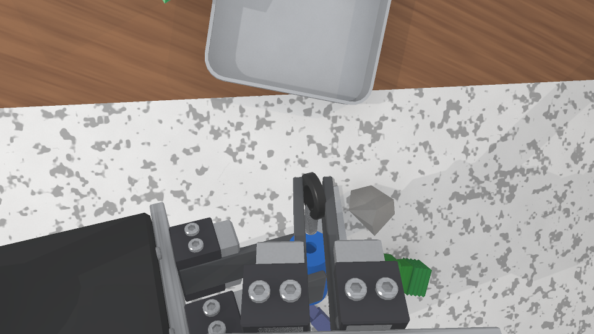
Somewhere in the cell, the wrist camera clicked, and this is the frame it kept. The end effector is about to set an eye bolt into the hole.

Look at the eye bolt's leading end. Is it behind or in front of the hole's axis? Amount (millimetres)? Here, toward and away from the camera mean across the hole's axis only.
0 mm

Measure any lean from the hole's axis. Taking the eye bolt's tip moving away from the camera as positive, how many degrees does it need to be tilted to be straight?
2.5°

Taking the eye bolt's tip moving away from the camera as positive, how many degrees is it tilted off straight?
-2.5°
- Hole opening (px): [309, 247]
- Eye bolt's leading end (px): [310, 230]
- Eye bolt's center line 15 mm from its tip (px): [312, 201]
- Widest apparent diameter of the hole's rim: 14 px
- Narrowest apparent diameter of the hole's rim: 12 px
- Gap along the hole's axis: 11 mm
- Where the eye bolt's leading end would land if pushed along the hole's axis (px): [309, 247]
